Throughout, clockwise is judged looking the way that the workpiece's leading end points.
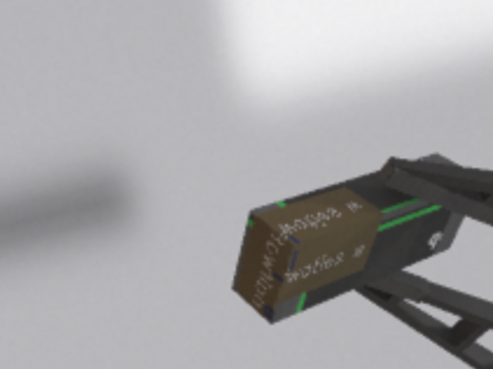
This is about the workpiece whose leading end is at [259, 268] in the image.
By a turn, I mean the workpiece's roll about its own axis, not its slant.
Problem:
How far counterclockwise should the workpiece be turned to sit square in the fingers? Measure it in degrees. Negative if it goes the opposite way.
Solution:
16
